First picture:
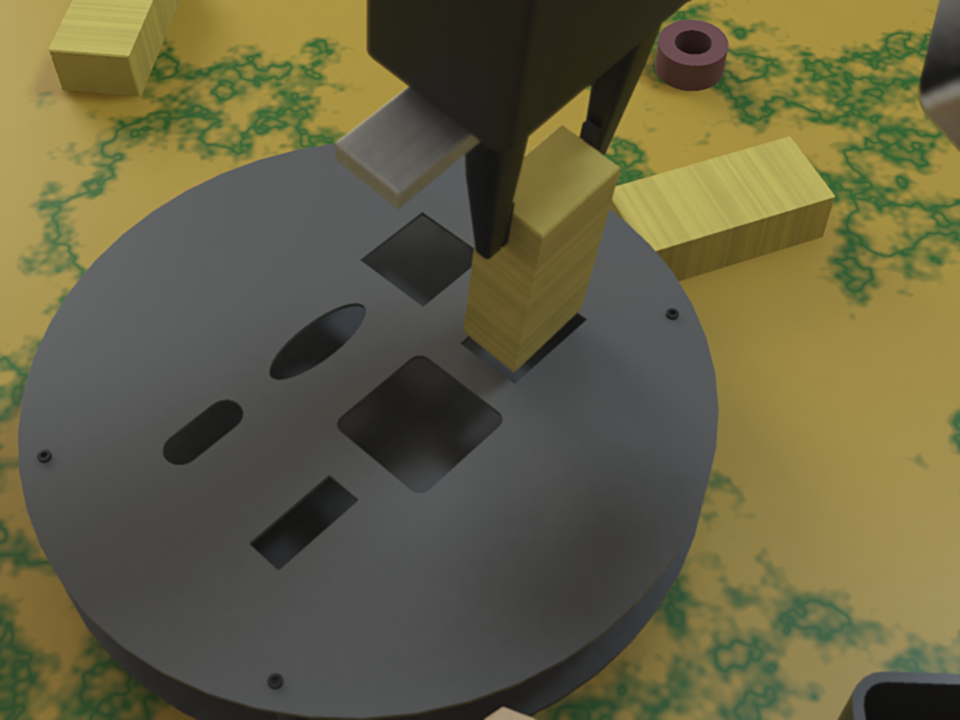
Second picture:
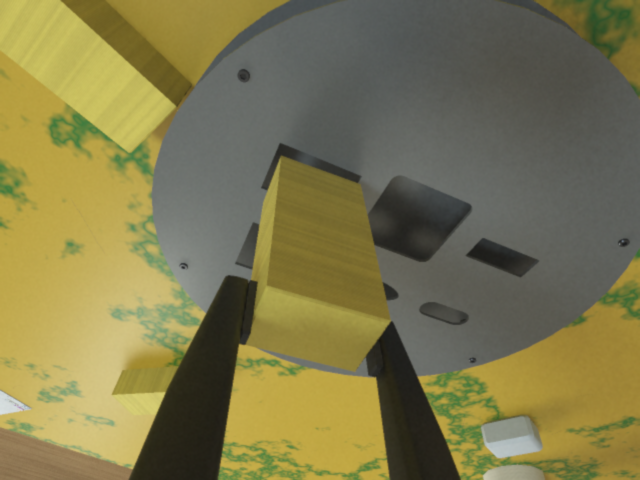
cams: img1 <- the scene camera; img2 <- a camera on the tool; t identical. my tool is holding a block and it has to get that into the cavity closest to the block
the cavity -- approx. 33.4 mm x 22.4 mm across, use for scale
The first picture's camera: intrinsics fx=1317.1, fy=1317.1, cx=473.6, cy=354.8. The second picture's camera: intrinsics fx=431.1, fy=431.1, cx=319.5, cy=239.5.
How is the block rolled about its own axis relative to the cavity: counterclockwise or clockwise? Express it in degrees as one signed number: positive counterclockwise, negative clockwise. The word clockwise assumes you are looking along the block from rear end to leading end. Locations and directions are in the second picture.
1
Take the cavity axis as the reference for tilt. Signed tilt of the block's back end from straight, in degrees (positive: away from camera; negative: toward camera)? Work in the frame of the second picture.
-8°
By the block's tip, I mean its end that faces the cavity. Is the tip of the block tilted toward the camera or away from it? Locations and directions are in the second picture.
away
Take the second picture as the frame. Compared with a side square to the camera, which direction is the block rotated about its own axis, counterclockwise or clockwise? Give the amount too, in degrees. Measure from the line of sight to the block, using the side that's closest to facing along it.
Clockwise, 23°
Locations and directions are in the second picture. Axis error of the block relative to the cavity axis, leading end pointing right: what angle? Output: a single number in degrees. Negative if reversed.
-4
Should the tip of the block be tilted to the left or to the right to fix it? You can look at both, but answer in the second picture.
The tip should be tilted to the right.
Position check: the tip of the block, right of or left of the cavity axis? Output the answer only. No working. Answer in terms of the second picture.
Right
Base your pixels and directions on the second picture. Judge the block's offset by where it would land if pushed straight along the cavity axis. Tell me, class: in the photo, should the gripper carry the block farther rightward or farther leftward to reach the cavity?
It should carry it farther leftward.
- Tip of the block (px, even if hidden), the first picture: [522, 320]
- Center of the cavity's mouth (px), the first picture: [524, 331]
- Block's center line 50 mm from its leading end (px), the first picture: [542, 225]
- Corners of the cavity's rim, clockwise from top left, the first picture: [460, 343], [533, 281], [587, 319], [514, 384]
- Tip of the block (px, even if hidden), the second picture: [311, 192]
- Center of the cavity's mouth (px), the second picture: [310, 182]
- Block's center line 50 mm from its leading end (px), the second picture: [313, 278]
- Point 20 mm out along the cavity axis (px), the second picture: [305, 214]
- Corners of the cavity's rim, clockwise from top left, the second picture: [279, 142], [362, 176], [337, 217], [260, 188]
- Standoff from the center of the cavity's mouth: 6.2 mm
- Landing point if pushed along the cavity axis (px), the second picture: [312, 183]
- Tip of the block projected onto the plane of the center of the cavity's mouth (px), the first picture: [522, 333]
